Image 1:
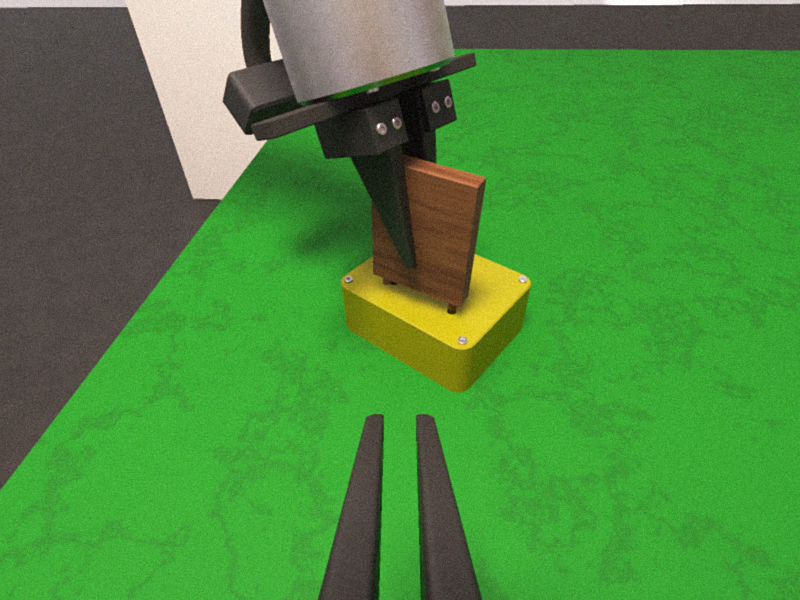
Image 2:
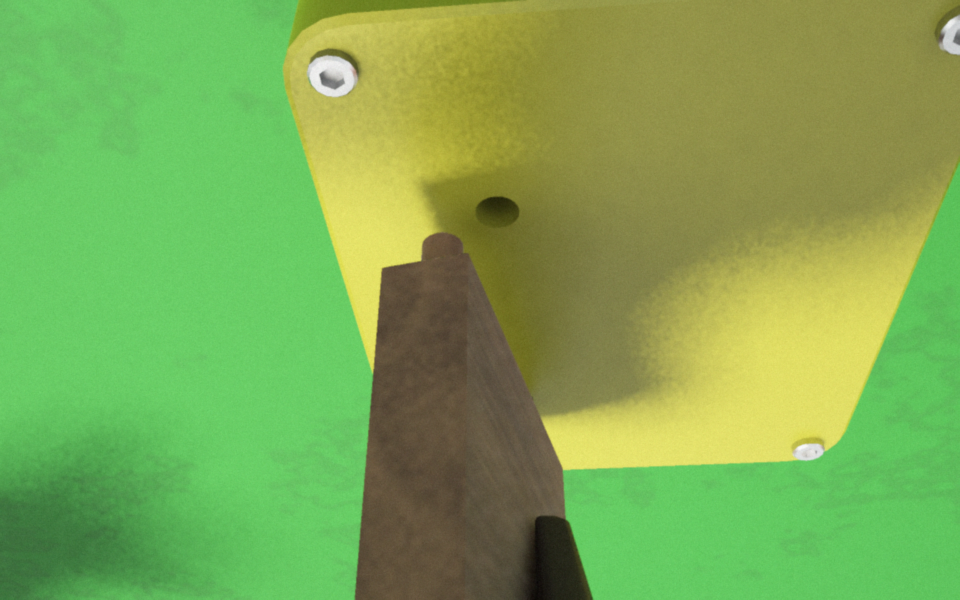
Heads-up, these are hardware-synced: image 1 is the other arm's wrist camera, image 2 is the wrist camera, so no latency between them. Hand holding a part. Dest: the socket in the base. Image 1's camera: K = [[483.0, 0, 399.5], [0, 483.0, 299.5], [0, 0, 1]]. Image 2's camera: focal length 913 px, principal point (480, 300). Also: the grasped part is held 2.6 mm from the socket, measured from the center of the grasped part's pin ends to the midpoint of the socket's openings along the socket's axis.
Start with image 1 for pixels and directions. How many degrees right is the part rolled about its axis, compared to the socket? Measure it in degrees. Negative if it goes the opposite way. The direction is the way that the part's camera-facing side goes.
10
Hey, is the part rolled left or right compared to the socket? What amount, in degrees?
right, 10 degrees
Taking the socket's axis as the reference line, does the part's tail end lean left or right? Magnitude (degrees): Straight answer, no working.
right, 2 degrees
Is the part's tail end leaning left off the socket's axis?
no
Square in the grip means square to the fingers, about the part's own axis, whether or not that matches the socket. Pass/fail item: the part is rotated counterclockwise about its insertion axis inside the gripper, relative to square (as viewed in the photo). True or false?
True
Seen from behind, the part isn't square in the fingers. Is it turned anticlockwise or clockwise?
anticlockwise
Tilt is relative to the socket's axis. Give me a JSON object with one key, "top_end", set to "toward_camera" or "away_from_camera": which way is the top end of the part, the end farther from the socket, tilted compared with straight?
{"top_end": "toward_camera"}
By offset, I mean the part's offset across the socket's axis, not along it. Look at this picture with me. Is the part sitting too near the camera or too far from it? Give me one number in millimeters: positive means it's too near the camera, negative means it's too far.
+2.3 mm
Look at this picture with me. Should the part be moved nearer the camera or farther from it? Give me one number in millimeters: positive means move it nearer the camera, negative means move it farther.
-2.3 mm
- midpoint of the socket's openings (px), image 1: (421, 296)
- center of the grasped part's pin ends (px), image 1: (418, 295)
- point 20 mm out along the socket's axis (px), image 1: (422, 266)
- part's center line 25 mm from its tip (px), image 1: (421, 257)
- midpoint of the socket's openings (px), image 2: (507, 318)
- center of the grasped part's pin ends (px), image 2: (486, 336)
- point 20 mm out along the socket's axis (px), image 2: (510, 454)
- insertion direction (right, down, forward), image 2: [0.00, -0.77, 0.64]
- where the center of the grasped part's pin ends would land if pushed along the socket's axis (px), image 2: (486, 320)
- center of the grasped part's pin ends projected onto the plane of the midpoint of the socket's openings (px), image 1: (418, 299)
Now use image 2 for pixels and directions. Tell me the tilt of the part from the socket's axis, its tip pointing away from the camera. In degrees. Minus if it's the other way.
-3
